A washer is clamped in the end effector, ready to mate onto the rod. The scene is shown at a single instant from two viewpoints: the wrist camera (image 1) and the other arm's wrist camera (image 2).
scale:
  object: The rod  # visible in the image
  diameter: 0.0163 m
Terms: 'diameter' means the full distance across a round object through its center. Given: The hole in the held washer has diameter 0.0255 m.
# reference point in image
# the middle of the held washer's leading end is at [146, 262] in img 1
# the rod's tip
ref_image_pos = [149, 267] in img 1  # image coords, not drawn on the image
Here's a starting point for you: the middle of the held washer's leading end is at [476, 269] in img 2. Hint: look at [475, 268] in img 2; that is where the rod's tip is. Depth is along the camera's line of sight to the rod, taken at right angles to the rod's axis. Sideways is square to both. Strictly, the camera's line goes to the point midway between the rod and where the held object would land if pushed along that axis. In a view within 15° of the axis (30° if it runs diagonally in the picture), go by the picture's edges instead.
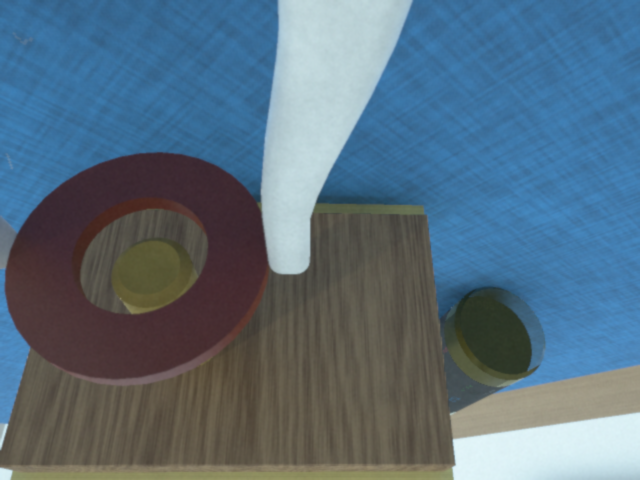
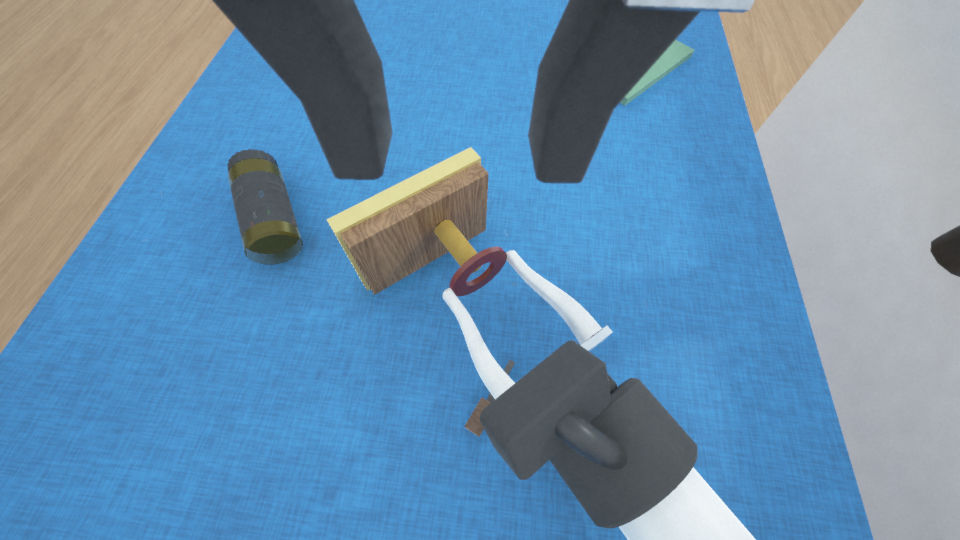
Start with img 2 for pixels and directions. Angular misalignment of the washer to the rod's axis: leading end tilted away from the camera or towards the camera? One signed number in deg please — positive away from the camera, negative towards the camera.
0
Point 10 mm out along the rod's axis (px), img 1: [135, 242]
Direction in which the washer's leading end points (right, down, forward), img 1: [-0.04, 0.50, 0.87]
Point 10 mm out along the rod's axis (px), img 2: [483, 277]
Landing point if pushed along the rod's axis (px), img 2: [475, 268]
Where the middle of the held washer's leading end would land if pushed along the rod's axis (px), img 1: [149, 267]
